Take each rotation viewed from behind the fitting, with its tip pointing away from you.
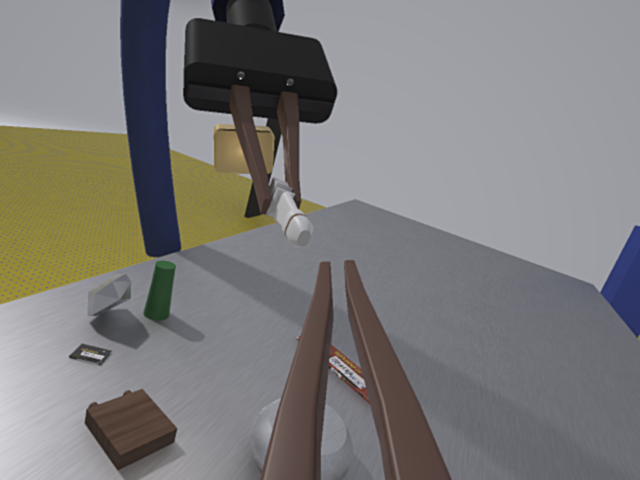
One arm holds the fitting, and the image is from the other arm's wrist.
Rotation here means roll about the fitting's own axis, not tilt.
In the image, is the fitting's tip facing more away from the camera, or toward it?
Toward
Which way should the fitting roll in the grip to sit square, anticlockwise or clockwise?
Clockwise
